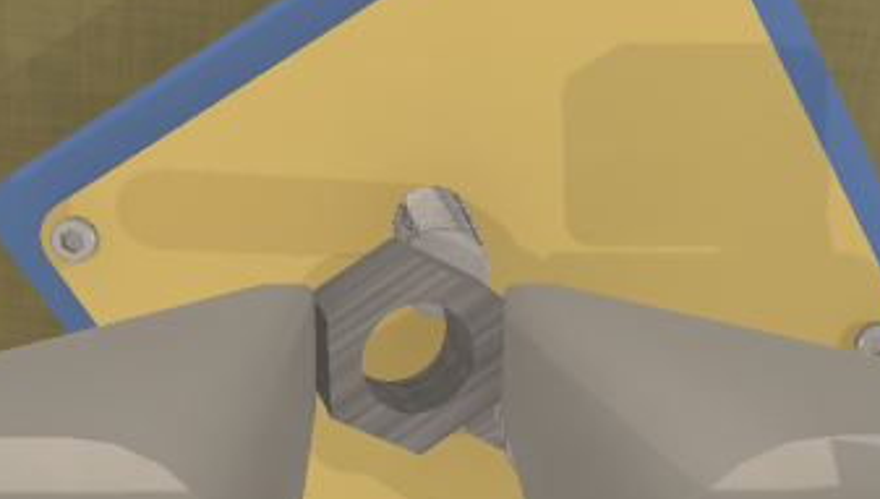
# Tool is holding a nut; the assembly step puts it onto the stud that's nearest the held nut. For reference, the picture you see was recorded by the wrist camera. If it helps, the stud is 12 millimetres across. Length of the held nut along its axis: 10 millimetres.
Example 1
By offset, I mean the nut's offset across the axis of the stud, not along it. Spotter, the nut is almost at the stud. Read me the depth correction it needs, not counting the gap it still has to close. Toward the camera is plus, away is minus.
+2.5 mm
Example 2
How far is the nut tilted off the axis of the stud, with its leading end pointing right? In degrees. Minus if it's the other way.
-14
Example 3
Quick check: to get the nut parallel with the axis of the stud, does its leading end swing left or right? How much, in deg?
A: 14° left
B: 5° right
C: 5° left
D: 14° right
D
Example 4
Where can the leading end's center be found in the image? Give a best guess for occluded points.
(394, 330)
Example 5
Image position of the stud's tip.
(442, 273)
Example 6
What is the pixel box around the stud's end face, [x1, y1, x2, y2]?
[397, 228, 488, 317]
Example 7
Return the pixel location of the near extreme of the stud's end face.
(437, 229)
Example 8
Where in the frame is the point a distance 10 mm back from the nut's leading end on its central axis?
(418, 358)
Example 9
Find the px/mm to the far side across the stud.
7.7
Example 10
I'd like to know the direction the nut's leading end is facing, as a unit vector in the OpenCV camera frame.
[-0.24, -0.29, 0.93]
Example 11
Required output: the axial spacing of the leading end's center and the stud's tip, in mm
12.1 mm
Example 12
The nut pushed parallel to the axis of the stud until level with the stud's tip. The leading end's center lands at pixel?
(393, 299)
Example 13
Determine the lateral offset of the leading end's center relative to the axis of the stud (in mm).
7.0 mm
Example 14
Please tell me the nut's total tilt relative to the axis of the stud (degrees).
14°
